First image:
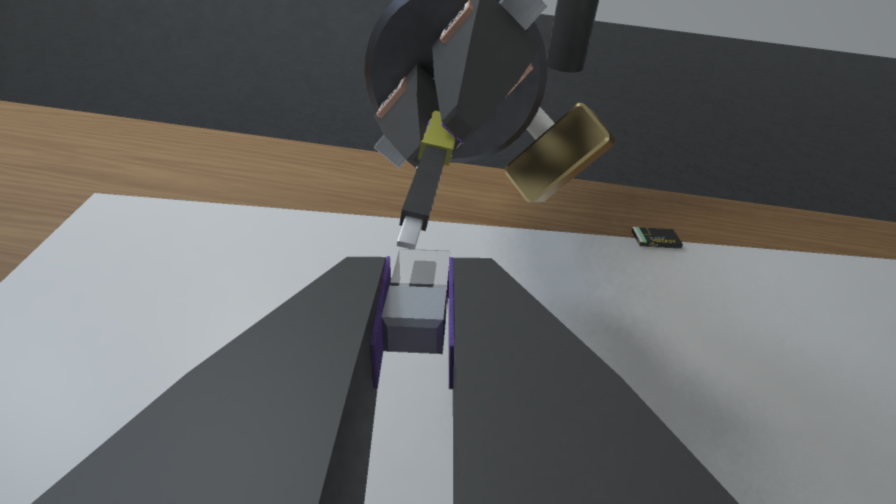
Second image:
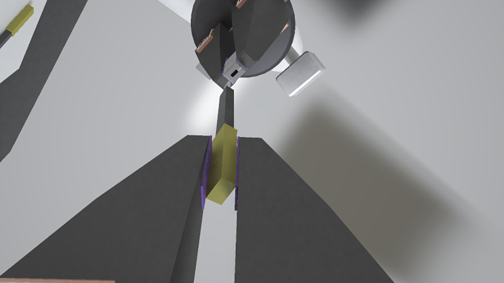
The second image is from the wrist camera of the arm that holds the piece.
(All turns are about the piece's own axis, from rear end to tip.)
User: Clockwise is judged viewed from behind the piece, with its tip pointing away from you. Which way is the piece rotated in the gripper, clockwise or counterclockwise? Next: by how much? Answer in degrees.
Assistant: 30.2° clockwise

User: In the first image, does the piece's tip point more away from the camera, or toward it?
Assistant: toward
